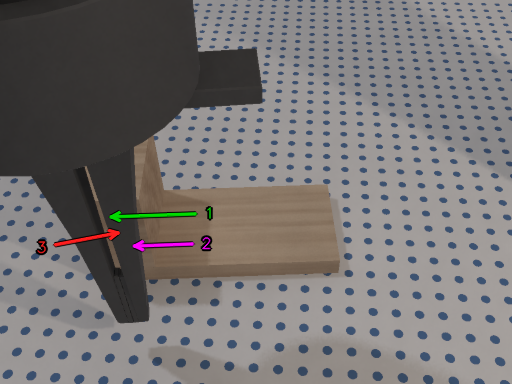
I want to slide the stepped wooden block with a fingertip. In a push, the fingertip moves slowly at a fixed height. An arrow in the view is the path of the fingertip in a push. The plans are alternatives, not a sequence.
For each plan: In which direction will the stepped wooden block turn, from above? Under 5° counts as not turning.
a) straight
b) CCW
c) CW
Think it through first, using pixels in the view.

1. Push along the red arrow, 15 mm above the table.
Center of mass: (170, 212)
Path: (55, 244) to (117, 232)
Looking along the push, its line passes 2 mm right of the center of mass.
That leaves almost no lever to turn it.
Answer: a

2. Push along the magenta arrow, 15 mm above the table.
Center of mass: (170, 212)
Path: (192, 243) to (134, 246)
Looking along the push, its line passes 17 mm left of the center of mass.
Pushing on the left turns it clockwise.
Answer: c
